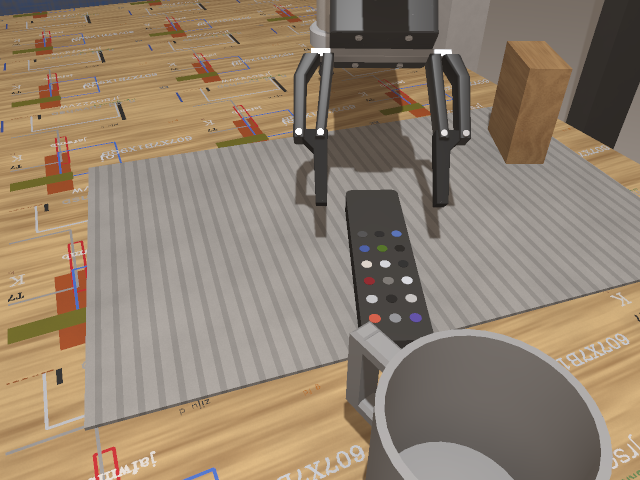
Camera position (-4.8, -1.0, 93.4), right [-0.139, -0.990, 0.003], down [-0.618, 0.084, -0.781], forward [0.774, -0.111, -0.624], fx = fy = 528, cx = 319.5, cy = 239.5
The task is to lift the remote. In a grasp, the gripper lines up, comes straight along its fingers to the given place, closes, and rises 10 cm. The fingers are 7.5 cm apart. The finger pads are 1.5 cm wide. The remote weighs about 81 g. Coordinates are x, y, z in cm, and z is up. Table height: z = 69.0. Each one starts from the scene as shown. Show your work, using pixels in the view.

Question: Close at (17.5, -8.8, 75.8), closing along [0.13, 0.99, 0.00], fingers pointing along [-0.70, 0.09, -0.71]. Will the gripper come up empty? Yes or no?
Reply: Open fingertips: (334, 227) and (469, 226)
Their height above the table: 6.8 cm
Way in: clear.
Between the pads: nothing. They close 6.6 cm to the side of it.
Answer: Yes

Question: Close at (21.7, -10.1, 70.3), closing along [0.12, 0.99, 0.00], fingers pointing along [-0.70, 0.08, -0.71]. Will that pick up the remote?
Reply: Open fingertips: (341, 255) and (451, 253)
Their height above the table: 1.3 cm
Way in: clear.
The fingers overlap it by 1.3 cm from their tips.
Width at the pads: 4.0 cm
Once gripped, the pads press on it head-on.
Weight: about 81 g
Center of mass: (381, 261)
The pads can hold that.
Answer: Yes
